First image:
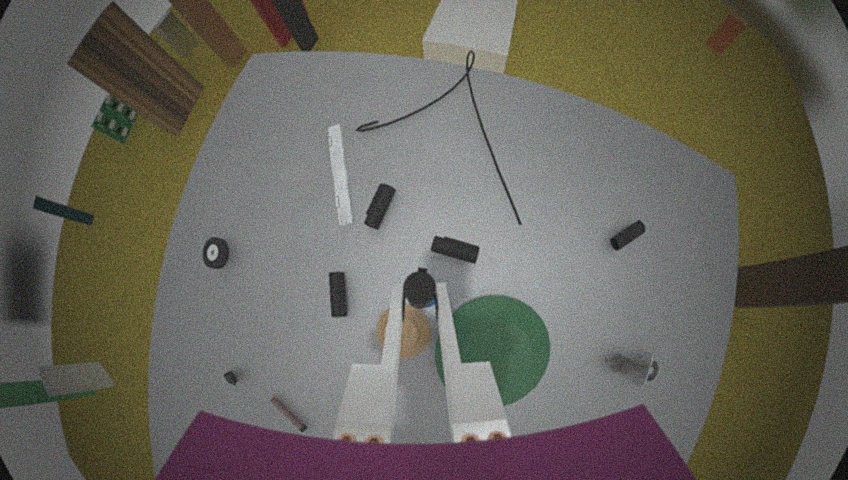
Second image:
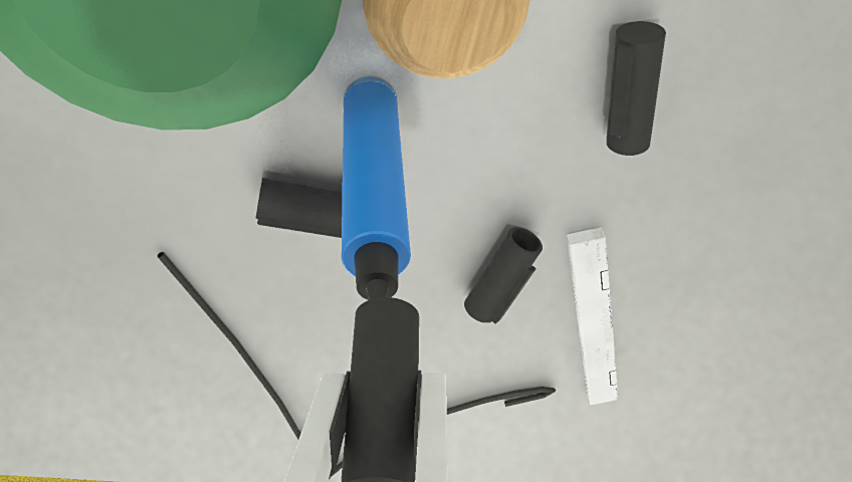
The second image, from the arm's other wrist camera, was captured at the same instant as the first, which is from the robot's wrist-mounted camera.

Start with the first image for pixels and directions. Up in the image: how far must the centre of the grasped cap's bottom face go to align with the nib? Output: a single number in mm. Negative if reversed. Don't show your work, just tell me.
+1.0
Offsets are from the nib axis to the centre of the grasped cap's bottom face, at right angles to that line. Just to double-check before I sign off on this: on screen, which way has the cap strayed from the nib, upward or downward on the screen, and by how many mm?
Downward, 1.0 mm
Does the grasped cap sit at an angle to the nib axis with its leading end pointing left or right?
left
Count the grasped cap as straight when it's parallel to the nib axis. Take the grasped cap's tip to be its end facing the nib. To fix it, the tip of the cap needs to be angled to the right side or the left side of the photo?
It needs to be angled to the right side.
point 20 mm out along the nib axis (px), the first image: (421,295)
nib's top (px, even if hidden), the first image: (423,294)
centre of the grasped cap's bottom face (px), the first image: (419,296)
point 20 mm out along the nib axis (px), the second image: (380,365)
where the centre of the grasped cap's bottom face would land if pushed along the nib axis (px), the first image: (420,296)
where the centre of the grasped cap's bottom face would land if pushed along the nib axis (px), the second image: (386,304)
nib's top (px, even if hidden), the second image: (378,308)
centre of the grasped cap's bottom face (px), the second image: (387,315)
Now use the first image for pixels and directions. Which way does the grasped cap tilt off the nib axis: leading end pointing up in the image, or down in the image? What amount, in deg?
down, 7 degrees
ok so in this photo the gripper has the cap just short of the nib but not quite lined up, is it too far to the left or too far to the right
too far to the left
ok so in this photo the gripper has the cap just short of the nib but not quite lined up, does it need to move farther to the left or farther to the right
farther to the right
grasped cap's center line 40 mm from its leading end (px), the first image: (419,289)
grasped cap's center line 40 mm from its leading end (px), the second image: (380,454)
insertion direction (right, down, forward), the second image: [-0.08, -0.67, 0.73]
